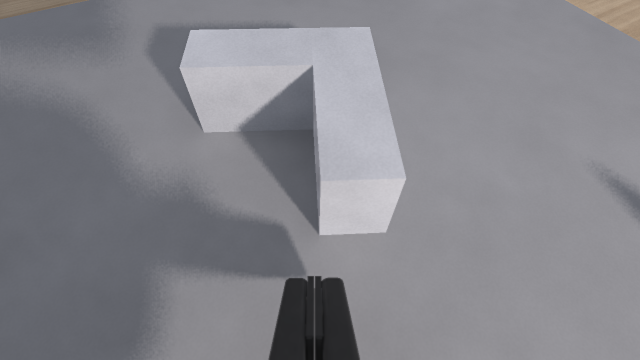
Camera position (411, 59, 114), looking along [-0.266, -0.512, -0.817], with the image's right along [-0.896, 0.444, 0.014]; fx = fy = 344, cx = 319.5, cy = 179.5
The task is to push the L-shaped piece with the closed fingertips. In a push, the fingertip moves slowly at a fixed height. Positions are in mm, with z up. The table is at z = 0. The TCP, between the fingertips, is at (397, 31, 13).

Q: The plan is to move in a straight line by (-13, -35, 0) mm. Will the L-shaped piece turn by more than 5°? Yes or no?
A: No
